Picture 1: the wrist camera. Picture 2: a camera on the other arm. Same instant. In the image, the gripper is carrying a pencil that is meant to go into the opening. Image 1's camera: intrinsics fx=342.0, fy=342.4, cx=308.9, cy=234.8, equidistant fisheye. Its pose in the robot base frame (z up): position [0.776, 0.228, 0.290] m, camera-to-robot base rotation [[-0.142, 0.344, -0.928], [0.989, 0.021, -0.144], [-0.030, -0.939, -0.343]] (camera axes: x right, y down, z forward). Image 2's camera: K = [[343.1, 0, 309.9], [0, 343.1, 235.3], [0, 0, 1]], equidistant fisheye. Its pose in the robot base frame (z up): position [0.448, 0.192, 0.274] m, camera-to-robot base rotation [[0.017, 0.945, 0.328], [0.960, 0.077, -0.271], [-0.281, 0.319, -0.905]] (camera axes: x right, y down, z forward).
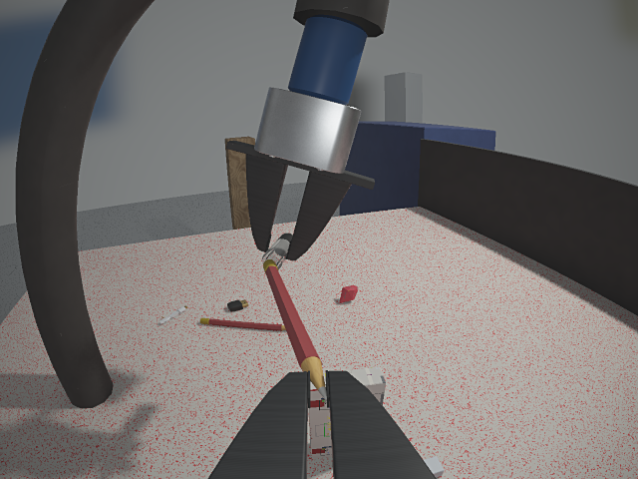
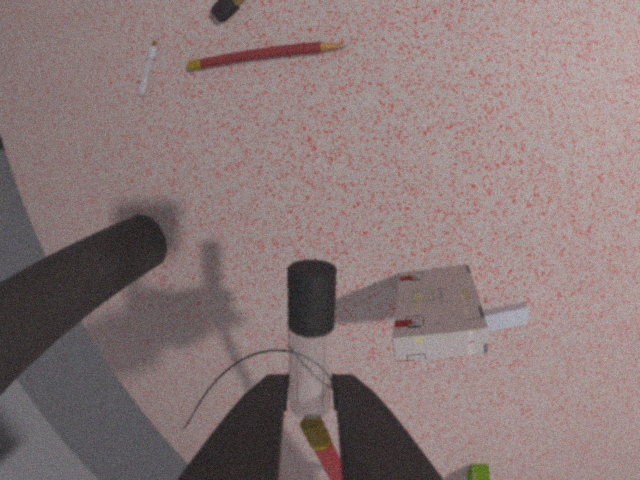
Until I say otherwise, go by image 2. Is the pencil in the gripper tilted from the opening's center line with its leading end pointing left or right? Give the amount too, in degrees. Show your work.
Leading end at [309, 419]
30 mm back along its center line: [333, 466]
If it were straight, that would be at [309, 464]
The difference has a component of 24.1 px right
At about 2.24 px/mm, that's 24.1 / 2.24 = 10.8 mm
Its back end leans asin(10.8 / 30) = 21° that way, so its leading end points left
So: 21 degrees left

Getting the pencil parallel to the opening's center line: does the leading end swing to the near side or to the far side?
Near side

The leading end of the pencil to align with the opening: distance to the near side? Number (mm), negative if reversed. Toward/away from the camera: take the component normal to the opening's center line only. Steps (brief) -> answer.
Image 2: leading end at [309, 419], opening at [309, 405]
Image 1: leading end at [269, 265], opening at [272, 261]
Let g be the gap along the axis, d the offset away from image 2's camera, and s the offset to the right in image 2
s ≈ 0.0 mm
In image 2 it looks 6.0 mm out along the axis: 0.75 g - 0.67 d = 6.0
In image 1 it looks 3.4 mm out along the axis: 0.4 g + 0.85 d - 0.35 s = 3.4
Solving: g = 8.1 mm, d = 0.2 mm
So: 0.2
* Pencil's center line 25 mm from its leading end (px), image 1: [274, 277]
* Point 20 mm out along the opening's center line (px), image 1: [264, 270]
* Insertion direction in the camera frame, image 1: [0.14, -0.24, 0.96]
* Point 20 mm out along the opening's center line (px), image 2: [309, 439]
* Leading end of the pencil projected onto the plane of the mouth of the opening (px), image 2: [309, 405]
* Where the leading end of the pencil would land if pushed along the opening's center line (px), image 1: [272, 261]

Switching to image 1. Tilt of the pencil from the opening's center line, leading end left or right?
Left

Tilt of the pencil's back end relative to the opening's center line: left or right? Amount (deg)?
22 degrees right
